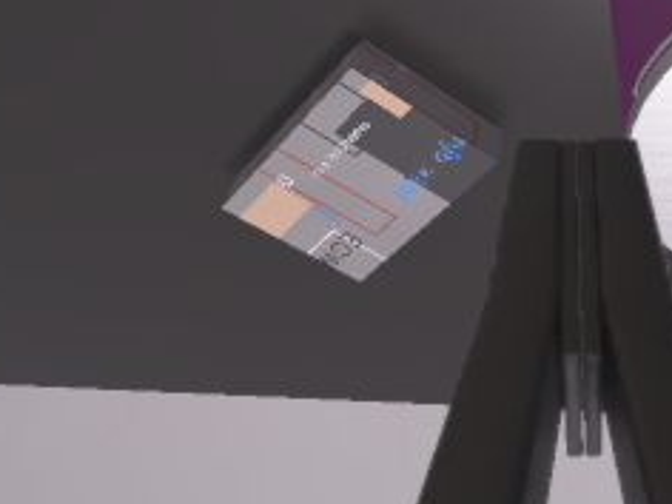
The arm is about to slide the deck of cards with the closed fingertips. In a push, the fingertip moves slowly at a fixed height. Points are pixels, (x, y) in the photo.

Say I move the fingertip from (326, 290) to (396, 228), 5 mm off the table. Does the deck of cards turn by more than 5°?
Yes
